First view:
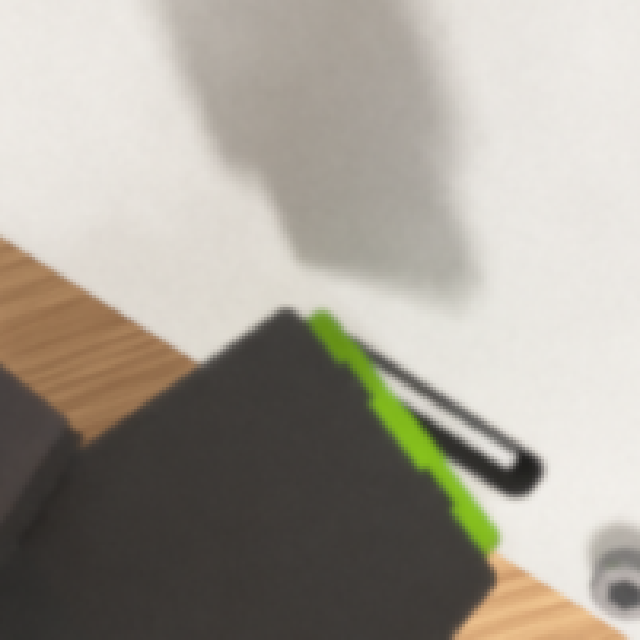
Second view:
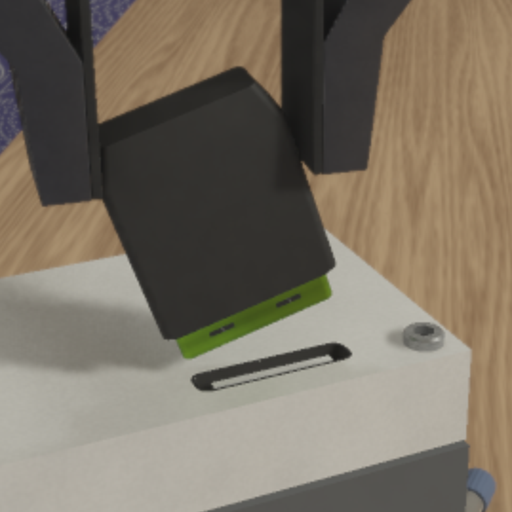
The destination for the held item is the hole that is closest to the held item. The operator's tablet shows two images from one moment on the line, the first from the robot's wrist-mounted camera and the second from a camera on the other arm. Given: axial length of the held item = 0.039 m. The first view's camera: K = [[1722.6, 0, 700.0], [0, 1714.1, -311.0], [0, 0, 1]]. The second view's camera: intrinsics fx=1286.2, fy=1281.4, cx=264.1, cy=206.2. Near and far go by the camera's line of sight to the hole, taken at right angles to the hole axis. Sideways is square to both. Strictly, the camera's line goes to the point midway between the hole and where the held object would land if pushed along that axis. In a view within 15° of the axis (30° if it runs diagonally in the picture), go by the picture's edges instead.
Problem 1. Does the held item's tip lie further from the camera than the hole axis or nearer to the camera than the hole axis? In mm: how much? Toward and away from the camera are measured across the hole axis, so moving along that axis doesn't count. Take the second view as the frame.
2 mm further
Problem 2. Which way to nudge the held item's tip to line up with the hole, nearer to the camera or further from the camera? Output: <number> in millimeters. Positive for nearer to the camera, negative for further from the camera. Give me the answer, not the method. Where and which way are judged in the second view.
2
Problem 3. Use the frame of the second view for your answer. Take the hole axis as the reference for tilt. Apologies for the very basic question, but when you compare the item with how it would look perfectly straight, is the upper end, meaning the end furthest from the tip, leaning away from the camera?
No
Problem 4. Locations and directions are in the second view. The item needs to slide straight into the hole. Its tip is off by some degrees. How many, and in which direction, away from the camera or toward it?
8 degrees, away from the camera.
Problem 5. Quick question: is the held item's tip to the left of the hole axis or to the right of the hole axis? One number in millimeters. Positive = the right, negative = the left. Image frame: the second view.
-2
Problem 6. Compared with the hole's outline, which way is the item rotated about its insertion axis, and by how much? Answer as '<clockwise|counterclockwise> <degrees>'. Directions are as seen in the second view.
clockwise 8
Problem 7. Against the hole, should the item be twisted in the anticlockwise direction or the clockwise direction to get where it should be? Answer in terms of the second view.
anticlockwise
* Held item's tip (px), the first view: (398, 432)
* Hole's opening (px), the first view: (417, 408)
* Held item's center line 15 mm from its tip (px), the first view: (299, 523)
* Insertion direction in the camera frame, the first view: [0.10, -0.27, 0.96]
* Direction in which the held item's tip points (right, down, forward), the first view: [0.35, -0.07, 0.93]
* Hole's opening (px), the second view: (272, 366)
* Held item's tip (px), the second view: (256, 322)
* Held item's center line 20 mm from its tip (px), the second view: (215, 217)
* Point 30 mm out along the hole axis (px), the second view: (271, 188)
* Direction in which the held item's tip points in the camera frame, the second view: [0.30, 0.82, 0.49]
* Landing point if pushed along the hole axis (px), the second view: (257, 360)
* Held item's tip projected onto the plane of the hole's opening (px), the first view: (419, 380)
